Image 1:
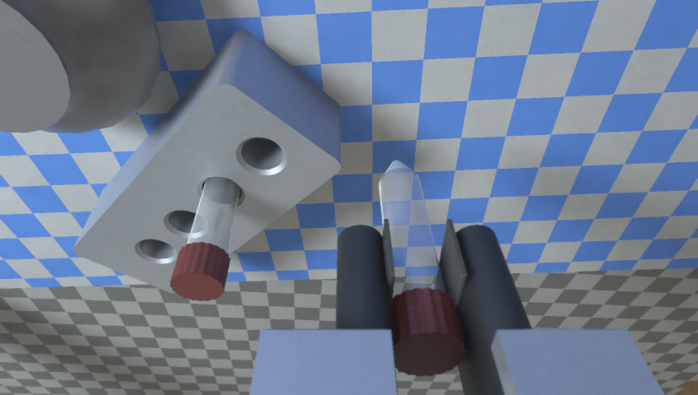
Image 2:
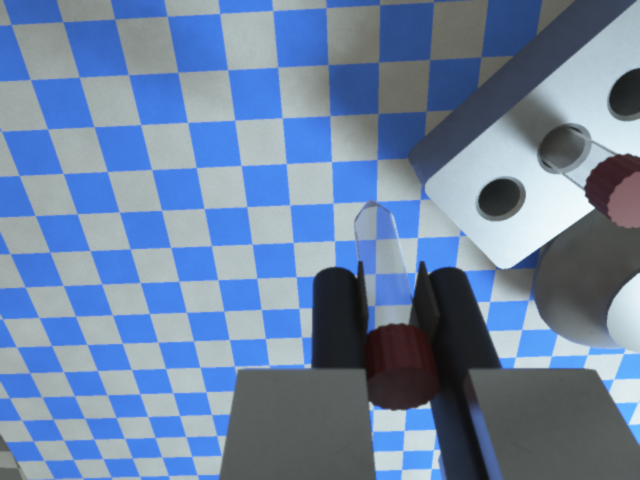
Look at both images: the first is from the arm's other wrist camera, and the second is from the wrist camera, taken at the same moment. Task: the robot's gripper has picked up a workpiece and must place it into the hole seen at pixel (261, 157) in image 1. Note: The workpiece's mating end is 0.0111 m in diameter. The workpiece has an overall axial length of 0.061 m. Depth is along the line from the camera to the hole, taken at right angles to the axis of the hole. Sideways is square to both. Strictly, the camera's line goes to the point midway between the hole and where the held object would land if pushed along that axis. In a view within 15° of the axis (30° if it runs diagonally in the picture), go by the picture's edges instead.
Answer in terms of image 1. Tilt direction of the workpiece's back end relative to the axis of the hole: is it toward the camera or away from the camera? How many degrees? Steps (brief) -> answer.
If it were straight, the workpiece would be seen about 43° from end-on
It's seen about 34° from end-on
Its back end leans 43 - 34 = 9° toward the camera, so its leading end points away from the camera
Answer: toward, 9°

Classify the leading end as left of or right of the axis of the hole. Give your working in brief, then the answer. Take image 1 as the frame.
Leading end at (396, 164), hole at (261, 157)
Gap along the axis ≈ 3.2 mm
Pushed straight in, it lands at (395, 156)
Its miss has a component of 133.4 px right
Scale that way ≈ 3.45 px/mm
Offset = 133.4 / 3.45 = 38.7 mm
Answer: right

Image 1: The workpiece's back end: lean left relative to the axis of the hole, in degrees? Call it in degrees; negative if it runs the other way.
1

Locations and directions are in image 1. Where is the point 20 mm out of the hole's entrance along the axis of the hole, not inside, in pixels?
(252, 208)

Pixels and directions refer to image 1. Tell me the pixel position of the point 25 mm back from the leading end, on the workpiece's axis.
(405, 221)

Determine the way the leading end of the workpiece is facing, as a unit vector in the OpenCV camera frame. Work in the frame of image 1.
[0.00, -0.61, 0.79]

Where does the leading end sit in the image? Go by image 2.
(370, 203)

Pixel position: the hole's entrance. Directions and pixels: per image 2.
(500, 199)

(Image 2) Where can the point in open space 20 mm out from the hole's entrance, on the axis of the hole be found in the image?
(527, 231)

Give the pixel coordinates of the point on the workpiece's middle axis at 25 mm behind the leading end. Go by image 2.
(380, 259)

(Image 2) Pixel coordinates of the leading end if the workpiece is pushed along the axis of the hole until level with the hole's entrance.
(369, 199)
